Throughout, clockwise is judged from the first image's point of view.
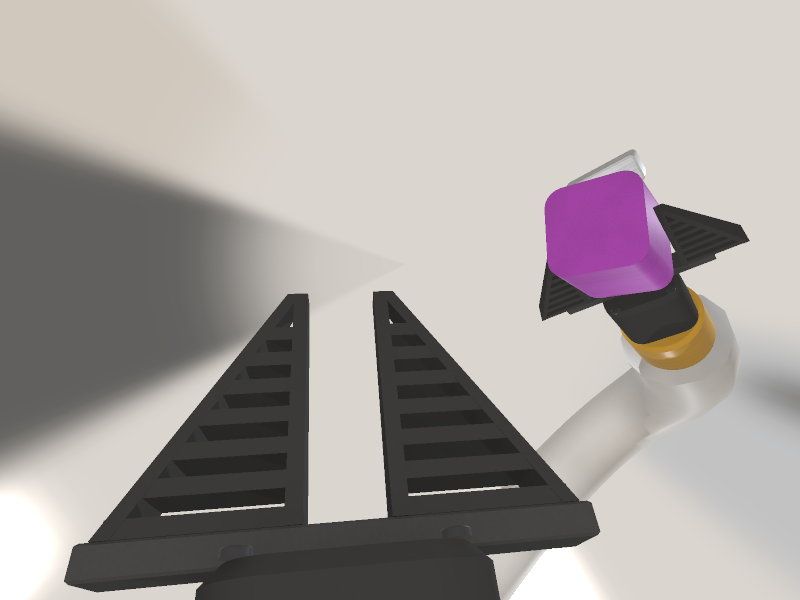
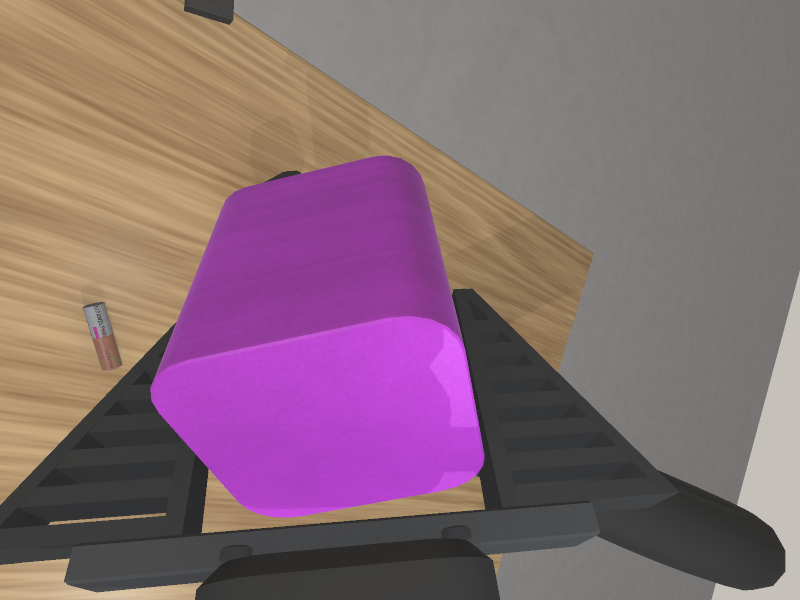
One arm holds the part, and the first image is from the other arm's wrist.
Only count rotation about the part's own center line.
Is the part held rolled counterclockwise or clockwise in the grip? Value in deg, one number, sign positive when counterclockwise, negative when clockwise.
-15
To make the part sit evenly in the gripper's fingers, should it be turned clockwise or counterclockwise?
counterclockwise
